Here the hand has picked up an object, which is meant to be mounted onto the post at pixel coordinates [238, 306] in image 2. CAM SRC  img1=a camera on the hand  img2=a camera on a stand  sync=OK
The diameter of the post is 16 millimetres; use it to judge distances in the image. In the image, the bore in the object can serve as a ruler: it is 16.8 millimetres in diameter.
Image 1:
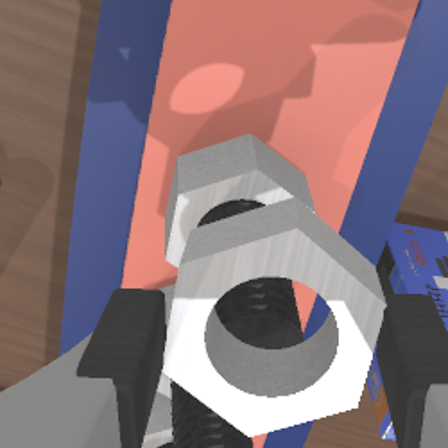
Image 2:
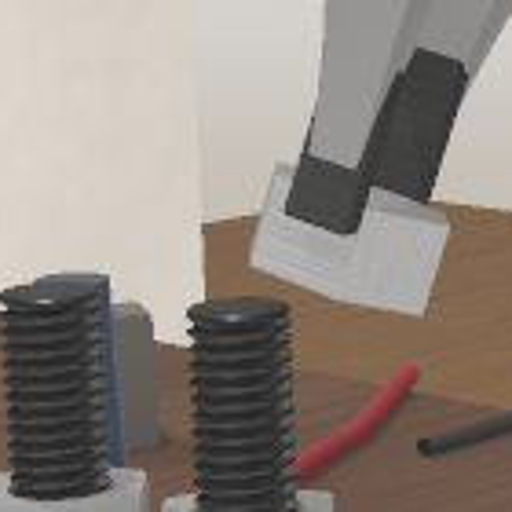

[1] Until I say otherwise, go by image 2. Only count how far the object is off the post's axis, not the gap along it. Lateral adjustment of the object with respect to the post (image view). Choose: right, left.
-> Left
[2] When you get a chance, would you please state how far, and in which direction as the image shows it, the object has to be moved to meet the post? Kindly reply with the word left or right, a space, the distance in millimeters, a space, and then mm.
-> left 14.1 mm
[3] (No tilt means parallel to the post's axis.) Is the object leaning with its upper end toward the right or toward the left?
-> Its upper end is leaning toward the right.
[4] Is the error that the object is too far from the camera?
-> No
